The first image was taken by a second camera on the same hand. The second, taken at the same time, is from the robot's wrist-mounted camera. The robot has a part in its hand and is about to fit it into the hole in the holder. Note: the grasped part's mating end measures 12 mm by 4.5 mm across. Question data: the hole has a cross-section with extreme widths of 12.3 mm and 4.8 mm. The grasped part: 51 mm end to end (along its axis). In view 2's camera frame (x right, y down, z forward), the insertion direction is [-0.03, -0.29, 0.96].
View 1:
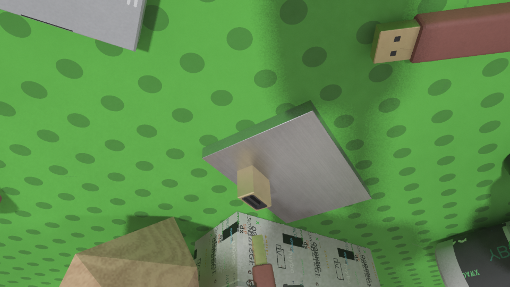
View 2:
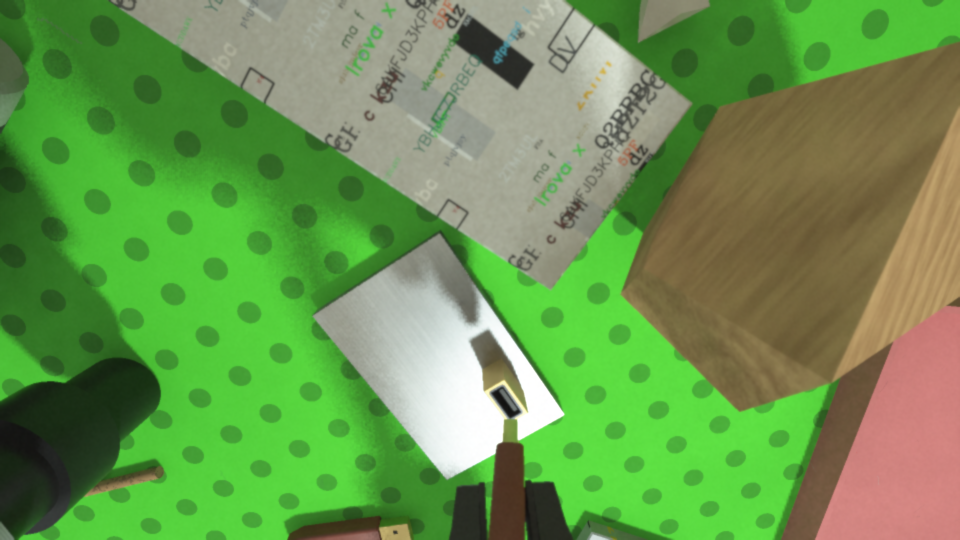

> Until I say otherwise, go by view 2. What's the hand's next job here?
Tilt the part's rear end 6 degrees right, pivoting on its tip. Roll it 31 degrees counterclockwise, as seen from its rear end. Then guide it straight in.
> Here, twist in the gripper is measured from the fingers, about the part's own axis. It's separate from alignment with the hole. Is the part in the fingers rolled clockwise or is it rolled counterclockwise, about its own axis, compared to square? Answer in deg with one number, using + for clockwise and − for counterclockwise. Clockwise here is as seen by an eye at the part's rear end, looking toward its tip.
0
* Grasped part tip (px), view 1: (257, 240)
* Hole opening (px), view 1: (254, 202)
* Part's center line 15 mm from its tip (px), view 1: (263, 277)
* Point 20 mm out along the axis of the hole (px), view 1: (257, 245)
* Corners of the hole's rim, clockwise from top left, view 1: (243, 198), (252, 195), (266, 206), (257, 209)
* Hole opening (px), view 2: (506, 402)
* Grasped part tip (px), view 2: (510, 435)
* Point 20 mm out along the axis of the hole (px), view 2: (511, 441)
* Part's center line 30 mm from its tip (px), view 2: (508, 514)
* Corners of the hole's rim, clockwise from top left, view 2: (490, 392), (502, 385), (521, 412), (509, 419)
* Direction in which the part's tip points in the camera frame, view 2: [0.08, -0.28, 0.96]
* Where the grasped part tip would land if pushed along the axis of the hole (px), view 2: (506, 402)
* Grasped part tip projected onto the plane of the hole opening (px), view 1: (255, 202)
